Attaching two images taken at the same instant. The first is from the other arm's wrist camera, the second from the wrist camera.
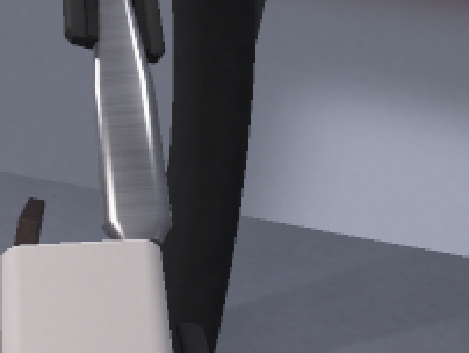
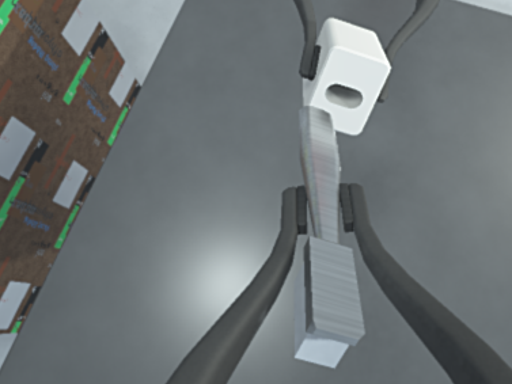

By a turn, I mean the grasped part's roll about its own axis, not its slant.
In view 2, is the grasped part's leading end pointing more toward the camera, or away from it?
away
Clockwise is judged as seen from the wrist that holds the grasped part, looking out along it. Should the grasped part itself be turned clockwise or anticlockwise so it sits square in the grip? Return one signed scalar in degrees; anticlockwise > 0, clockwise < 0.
25
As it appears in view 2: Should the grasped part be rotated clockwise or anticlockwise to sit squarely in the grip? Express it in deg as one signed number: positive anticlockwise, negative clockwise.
25
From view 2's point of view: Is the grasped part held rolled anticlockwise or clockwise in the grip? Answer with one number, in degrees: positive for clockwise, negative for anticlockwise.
25
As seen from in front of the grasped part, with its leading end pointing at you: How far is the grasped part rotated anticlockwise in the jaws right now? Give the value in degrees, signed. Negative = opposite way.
25
